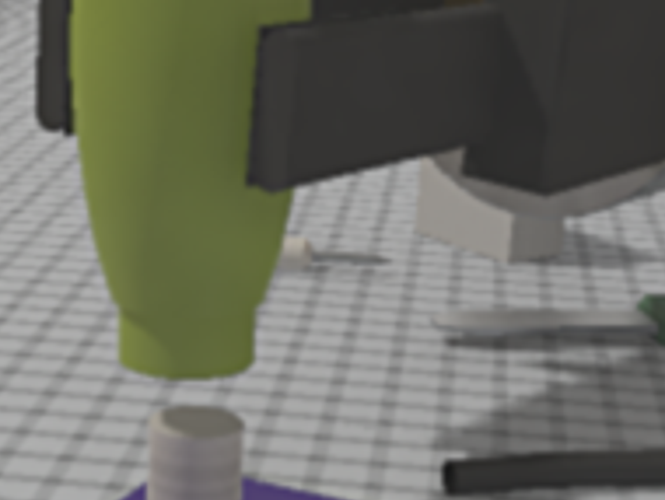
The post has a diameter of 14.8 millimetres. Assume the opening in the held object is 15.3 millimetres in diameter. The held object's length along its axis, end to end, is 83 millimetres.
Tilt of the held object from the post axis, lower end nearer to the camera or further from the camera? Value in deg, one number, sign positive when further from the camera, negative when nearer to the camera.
-1
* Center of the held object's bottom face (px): (186, 360)
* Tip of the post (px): (196, 421)
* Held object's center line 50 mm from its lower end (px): (191, 30)
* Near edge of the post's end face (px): (196, 438)
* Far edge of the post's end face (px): (197, 405)
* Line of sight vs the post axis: 70 deg
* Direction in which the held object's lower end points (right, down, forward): [-0.02, 0.93, 0.36]
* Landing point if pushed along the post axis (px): (184, 415)
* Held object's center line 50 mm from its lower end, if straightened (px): (198, 31)
